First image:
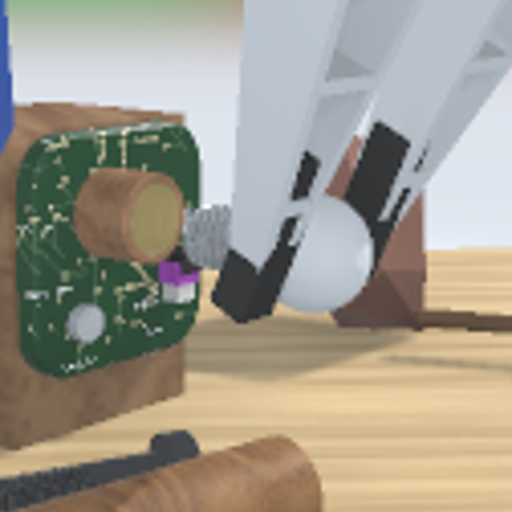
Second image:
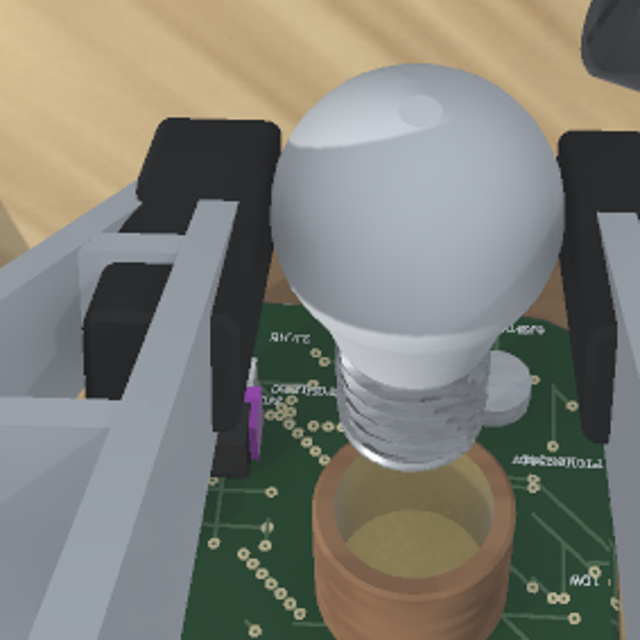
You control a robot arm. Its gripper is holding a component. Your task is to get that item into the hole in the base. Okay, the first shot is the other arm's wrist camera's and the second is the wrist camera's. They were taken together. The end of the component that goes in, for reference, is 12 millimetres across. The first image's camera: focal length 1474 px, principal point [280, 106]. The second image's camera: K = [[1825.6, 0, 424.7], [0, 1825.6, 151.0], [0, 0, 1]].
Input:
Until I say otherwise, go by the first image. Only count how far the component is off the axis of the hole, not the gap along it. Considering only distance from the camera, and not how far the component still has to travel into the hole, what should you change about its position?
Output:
Move it closer to the camera
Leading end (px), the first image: [204, 235]
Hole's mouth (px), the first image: [155, 219]
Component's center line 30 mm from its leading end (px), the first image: [336, 256]
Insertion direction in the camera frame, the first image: [-0.79, -0.07, 0.61]
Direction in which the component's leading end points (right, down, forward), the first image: [-0.79, -0.07, 0.61]
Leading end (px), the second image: [411, 411]
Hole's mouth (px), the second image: [414, 505]
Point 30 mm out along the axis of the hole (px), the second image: [421, 288]
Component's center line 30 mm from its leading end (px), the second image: [419, 162]
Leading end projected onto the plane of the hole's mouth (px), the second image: [409, 487]
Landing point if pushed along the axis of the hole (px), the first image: [157, 228]
